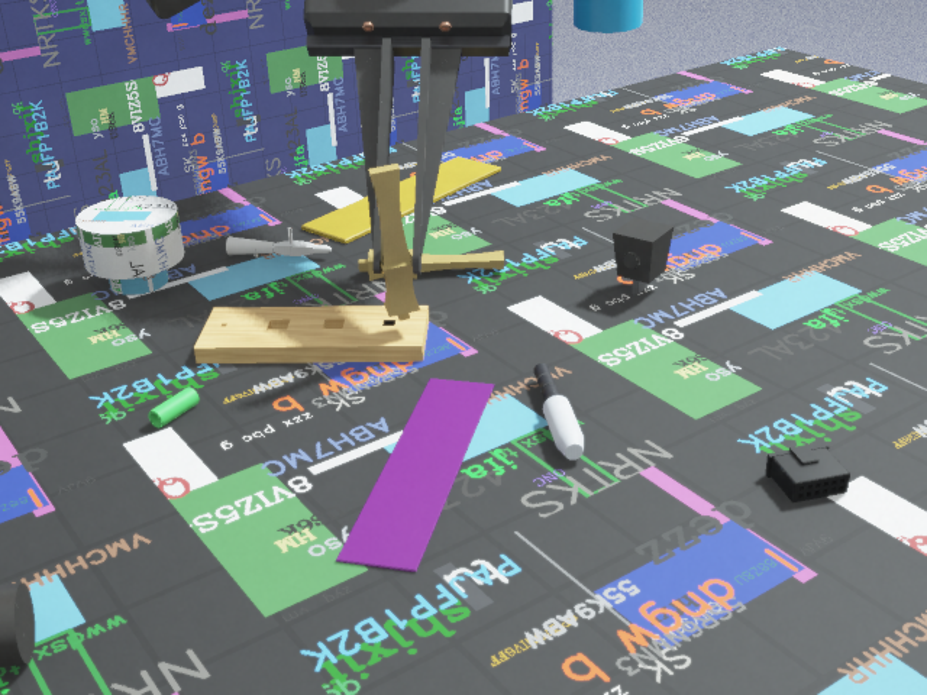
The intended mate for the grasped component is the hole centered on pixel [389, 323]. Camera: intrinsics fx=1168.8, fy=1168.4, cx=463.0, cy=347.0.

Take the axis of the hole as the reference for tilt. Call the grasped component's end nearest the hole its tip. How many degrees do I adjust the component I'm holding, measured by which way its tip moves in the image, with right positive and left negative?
-3°
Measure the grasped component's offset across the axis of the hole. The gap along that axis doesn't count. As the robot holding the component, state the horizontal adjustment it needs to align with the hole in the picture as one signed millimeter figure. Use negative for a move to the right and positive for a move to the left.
+6 mm
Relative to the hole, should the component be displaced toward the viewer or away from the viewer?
Away from the viewer
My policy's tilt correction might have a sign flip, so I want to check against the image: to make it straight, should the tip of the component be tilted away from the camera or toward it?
The tip should be tilted toward the camera.
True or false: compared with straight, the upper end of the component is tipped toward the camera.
True
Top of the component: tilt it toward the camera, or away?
Away
